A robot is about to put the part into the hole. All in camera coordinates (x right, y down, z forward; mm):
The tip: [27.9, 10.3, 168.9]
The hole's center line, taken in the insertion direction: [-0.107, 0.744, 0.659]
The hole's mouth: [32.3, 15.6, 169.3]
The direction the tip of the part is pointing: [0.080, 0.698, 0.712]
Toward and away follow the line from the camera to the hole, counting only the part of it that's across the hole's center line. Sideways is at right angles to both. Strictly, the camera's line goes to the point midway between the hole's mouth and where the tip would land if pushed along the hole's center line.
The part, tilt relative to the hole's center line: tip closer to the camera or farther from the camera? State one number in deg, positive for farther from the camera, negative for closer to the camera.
8
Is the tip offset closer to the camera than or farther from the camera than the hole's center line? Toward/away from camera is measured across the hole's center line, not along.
farther
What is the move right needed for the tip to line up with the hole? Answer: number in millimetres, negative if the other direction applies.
6
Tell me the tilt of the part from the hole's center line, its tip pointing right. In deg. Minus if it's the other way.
9
